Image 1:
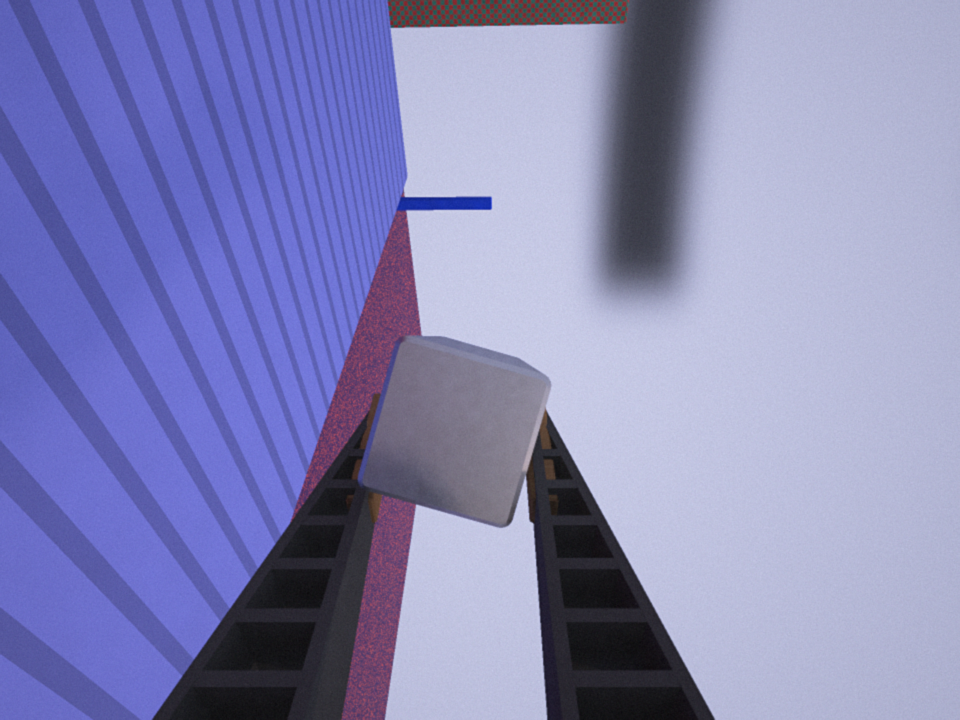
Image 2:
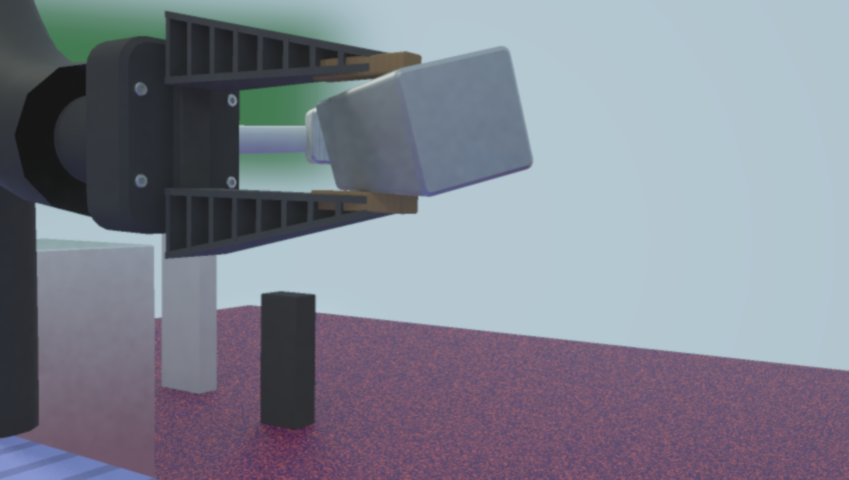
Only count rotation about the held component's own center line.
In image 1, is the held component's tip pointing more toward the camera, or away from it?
Away

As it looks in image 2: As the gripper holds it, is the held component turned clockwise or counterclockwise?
Counterclockwise

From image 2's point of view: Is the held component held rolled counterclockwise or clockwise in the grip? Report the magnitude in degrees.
Counterclockwise, 16 deg
